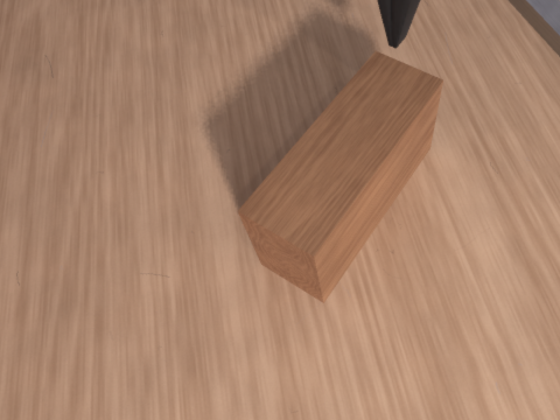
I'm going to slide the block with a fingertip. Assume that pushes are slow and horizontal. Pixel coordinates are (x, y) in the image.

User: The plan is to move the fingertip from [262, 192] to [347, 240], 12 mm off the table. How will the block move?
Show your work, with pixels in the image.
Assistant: In the image, it goes mostly right.
The center of mass is at [350, 174]. Projected to the push's height, it's at [351, 192].
The push's line passes below the center of mass.
Pushing right, below the center of mass, turns it counterclockwise.
Answer: It slides, and turns counterclockwise by about 40° (seen from above).
